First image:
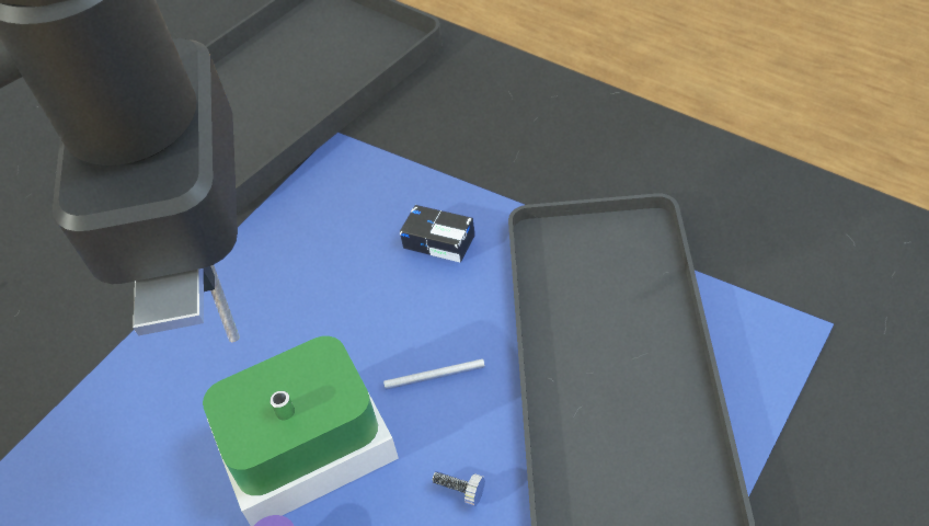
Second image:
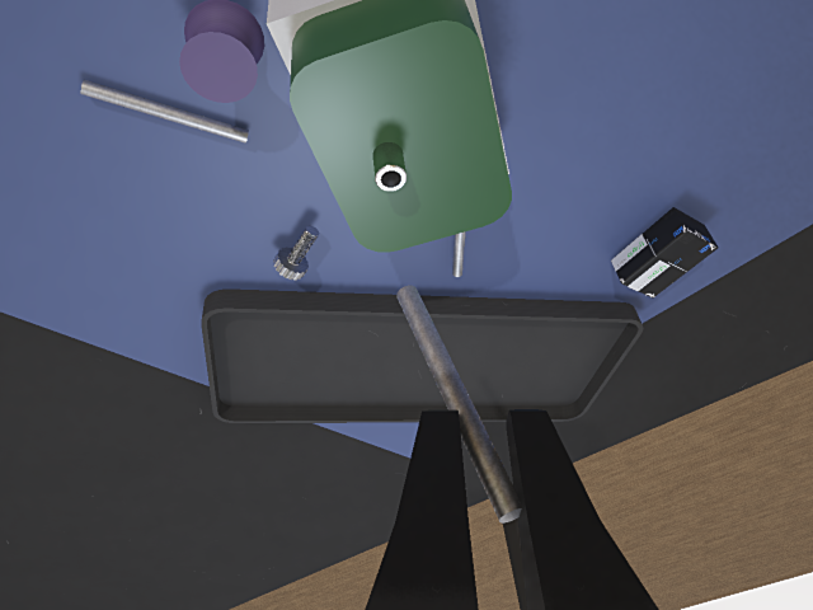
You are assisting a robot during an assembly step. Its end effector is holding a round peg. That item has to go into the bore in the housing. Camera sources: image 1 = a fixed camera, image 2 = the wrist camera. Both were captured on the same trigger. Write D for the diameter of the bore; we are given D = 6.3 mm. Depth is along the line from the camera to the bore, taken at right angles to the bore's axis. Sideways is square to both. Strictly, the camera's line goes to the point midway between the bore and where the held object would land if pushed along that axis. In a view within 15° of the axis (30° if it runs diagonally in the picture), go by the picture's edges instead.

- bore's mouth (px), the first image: (279, 398)
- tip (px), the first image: (234, 338)
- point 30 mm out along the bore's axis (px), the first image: (262, 360)
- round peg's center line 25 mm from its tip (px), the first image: (216, 291)
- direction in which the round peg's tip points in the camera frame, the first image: [0.14, 0.80, 0.58]
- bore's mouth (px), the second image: (391, 179)
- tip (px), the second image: (406, 293)
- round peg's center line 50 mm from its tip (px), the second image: (504, 499)
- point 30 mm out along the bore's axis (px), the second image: (401, 254)
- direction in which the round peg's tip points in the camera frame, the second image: [-0.33, -0.71, 0.62]
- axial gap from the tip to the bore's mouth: 49.3 mm
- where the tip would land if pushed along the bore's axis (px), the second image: (388, 159)
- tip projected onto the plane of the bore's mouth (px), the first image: (264, 402)
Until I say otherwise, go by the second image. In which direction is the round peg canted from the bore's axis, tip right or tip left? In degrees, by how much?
left, 14°
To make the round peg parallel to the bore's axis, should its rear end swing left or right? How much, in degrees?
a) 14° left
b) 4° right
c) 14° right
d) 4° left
a
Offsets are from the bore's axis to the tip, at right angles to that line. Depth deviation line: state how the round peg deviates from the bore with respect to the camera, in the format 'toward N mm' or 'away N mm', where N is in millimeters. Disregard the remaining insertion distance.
toward 6.8 mm
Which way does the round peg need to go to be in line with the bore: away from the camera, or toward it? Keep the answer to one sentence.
It needs to go away from the camera.
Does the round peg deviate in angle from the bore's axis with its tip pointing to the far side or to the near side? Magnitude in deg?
near side, 1°
